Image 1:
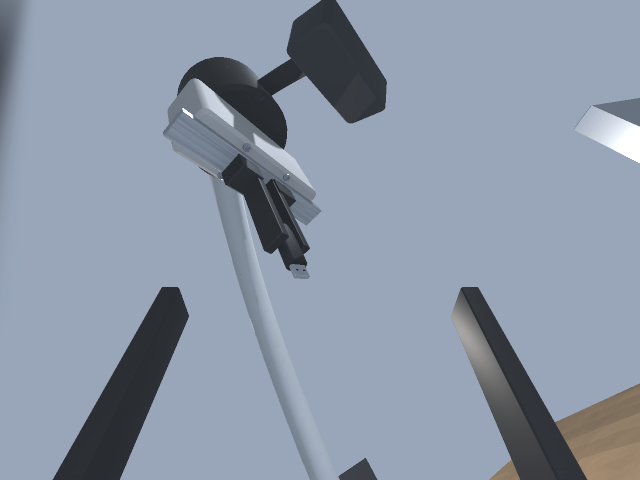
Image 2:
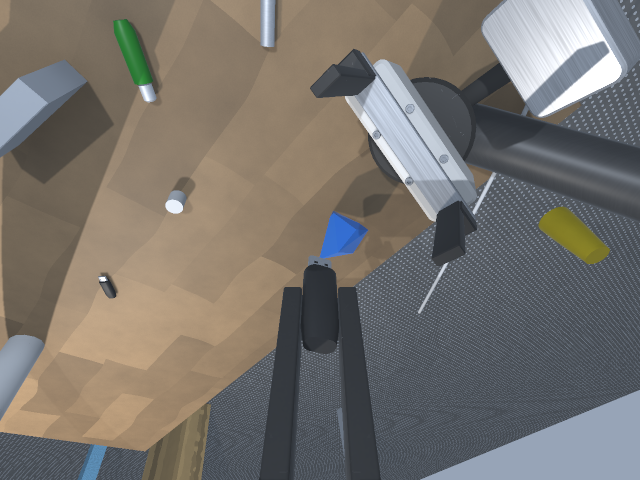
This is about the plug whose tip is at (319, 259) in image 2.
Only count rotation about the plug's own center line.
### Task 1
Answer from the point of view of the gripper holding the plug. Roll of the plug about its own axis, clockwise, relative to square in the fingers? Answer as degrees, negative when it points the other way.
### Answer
+20

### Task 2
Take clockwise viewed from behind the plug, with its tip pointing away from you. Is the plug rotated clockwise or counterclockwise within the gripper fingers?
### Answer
clockwise

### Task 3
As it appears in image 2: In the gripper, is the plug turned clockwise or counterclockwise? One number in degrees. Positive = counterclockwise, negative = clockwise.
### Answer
-20

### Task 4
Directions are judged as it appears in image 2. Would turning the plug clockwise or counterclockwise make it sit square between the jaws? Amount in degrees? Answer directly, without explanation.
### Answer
counterclockwise, 20 deg
